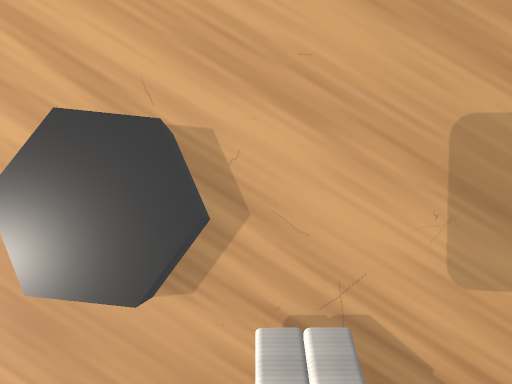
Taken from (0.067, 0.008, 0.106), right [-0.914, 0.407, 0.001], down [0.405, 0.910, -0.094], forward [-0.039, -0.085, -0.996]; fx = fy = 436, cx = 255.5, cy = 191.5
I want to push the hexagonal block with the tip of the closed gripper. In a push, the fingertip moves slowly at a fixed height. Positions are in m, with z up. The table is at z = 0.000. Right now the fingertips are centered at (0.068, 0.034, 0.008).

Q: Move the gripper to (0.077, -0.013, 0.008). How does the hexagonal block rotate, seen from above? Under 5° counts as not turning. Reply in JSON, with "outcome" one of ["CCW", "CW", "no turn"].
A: {"outcome": "CCW"}

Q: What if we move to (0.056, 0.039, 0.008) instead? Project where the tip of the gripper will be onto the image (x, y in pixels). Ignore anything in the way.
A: (357, 343)
